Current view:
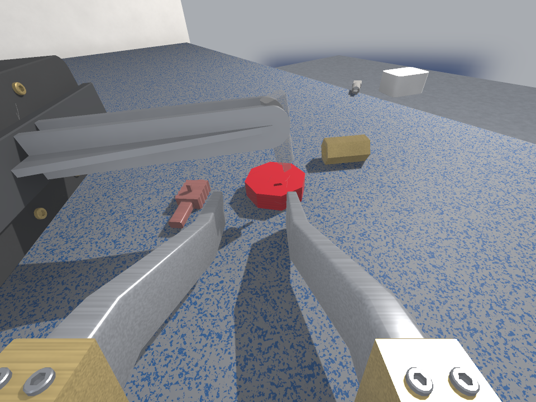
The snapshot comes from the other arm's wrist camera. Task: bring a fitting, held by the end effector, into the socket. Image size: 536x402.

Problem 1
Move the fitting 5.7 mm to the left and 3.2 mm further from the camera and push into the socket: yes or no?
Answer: No. Swing the fitting's tail end 8° to the right and 10° further from the camera, pivoting on its lower end. Turn it 23° clockwise, as seen from its tail end. Then make that move, and guide it straight in.
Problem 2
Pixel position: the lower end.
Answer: [287, 169]
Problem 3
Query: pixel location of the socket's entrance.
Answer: [277, 184]
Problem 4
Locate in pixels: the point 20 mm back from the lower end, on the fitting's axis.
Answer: [281, 140]
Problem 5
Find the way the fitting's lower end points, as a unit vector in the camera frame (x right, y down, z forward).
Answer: [0.20, 0.63, 0.75]
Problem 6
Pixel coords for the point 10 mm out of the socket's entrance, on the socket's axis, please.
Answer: [277, 170]
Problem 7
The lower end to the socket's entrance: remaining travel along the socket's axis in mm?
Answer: 12.6 mm
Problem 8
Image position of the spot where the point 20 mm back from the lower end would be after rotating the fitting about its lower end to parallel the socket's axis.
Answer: [286, 136]
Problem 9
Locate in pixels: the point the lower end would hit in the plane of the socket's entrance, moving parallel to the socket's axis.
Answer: [287, 187]
